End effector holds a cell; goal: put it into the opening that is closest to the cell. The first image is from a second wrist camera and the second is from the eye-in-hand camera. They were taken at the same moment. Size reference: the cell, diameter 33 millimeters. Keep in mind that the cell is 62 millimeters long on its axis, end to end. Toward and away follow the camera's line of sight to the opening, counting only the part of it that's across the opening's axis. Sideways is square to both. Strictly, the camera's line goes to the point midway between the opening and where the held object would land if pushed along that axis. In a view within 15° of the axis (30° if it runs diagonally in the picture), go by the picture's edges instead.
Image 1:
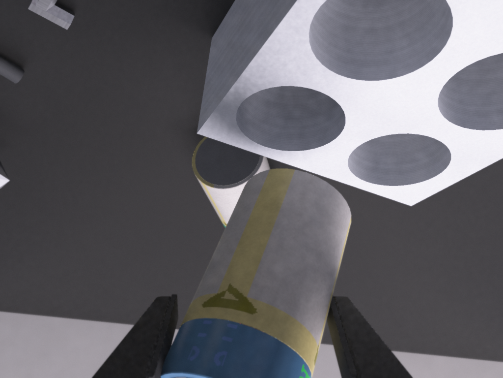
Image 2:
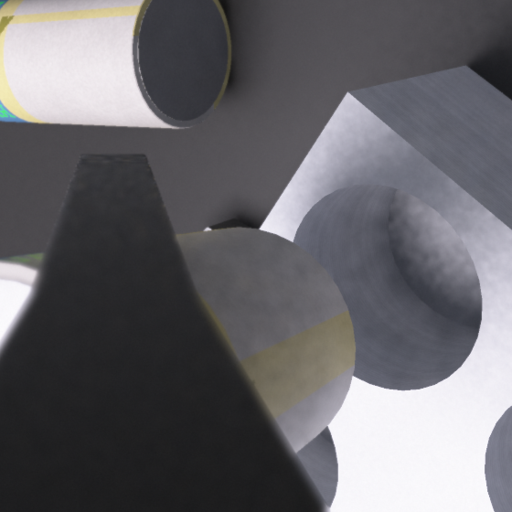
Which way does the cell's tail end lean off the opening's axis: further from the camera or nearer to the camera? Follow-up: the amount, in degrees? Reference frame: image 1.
nearer, 14°

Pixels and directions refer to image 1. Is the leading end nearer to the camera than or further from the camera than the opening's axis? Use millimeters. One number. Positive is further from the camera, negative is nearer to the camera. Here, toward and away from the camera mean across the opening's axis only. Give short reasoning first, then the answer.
Image 1: leading end at [295, 208], opening at [290, 121]
Image 2: leading end at [243, 340], opening at [378, 287]
Let g be the gap along the axis, d the offset away from image 1's camera, and s the offset to the right in image 1
s ≈ 2.9 mm
In image 1 it looks 25.3 mm out along the axis: 0.81 g + 0.59 d - 0.01 s = 25.3
In image 2 it looks -2.2 mm across the axis (down is positive): -0.65 d + 0.76 s = -2.2
Solving: g = 26.3 mm, d = 6.8 mm
Answer: 6.8

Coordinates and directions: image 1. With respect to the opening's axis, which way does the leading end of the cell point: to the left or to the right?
right

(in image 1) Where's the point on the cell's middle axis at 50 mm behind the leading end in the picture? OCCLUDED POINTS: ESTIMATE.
[240, 365]

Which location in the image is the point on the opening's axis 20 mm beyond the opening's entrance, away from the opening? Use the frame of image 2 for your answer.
[308, 323]

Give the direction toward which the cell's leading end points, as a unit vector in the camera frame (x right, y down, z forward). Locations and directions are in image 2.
[0.48, 0.01, 0.88]

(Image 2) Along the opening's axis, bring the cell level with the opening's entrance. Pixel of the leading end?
[339, 292]

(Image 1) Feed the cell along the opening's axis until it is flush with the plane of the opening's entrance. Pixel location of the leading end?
[299, 134]
